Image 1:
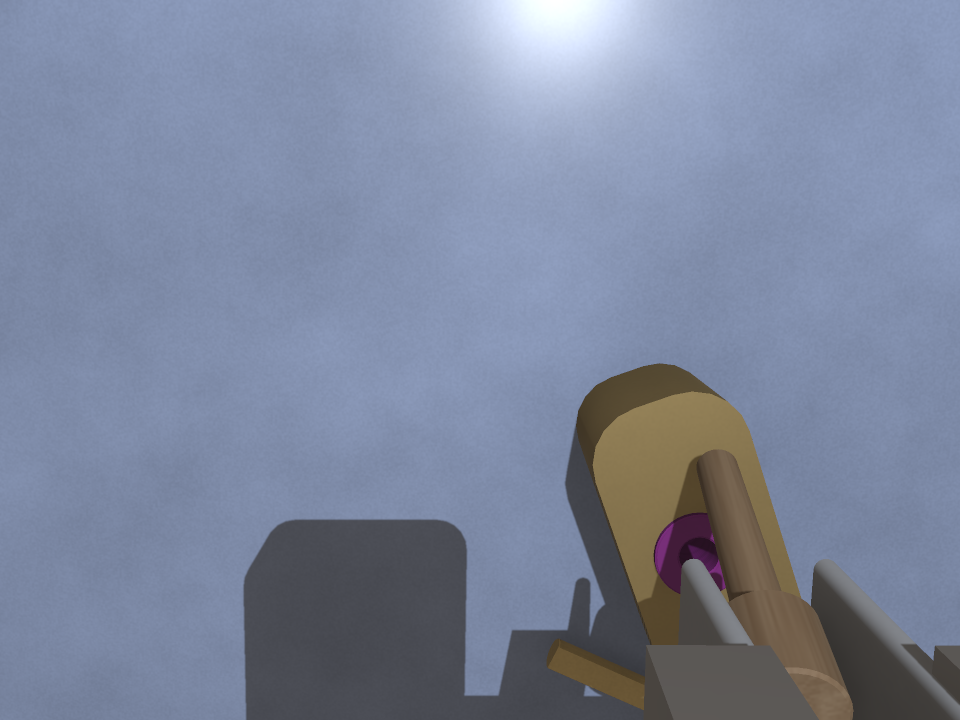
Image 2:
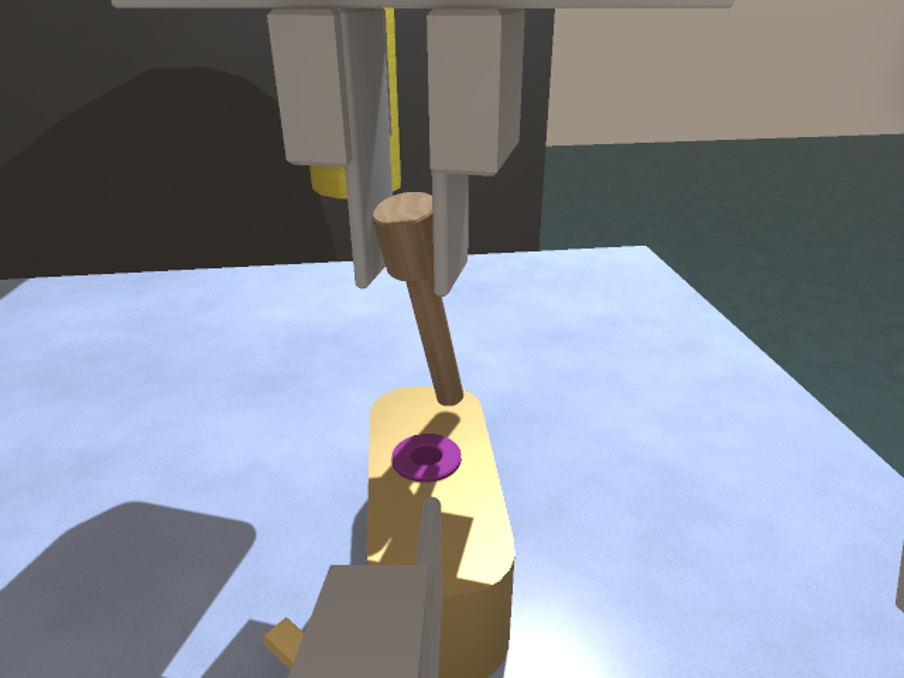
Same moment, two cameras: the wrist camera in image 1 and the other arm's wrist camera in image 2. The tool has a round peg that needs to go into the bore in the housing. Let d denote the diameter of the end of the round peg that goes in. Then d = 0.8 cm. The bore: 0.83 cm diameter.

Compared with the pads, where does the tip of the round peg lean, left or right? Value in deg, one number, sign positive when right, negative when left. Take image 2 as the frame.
6
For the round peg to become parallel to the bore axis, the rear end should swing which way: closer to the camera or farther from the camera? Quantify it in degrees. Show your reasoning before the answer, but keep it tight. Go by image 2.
If it were straight, the round peg would be seen about 55° from end-on
It's seen about 45° from end-on
Its rear end leans 55 - 45 = 10° closer to the camera, so its tip points farther from the camera
Answer: Farther, 10 deg
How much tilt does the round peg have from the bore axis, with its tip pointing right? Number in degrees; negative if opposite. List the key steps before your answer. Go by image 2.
Tip at (450, 399)
50 mm back along its center line: (415, 255)
If it were straight, that would be at (449, 235)
The difference has a component of 34.1 px left
At about 4.06 px/mm, that's 34.1 / 4.06 = 8.4 mm
Its rear end leans asin(8.4 / 50) = 10° that way, so its tip points right
Answer: 10
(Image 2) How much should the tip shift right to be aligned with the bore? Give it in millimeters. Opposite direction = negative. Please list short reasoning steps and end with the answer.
Tip at (450, 399), bore at (426, 454)
Gap along the axis ≈ 3.5 mm
Pushed straight in, it lands at (451, 408)
Its miss has a component of 25.3 px right
Scale that way ≈ 3.57 px/mm
Offset = 25.3 / 3.57 = 7.1 mm
Answer: -7.1
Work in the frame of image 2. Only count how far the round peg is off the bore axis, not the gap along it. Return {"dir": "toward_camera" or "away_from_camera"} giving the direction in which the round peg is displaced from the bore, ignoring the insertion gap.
{"dir": "away_from_camera"}
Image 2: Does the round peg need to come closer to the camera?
Yes.
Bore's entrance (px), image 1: (699, 557)
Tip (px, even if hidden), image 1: (716, 463)
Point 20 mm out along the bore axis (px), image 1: (728, 603)
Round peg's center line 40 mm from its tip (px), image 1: (755, 596)
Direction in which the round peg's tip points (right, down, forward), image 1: [0.12, -0.39, 0.91]
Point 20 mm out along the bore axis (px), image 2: (424, 391)
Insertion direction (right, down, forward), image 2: [0.01, 0.87, 0.49]
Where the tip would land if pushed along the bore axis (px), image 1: (711, 458)
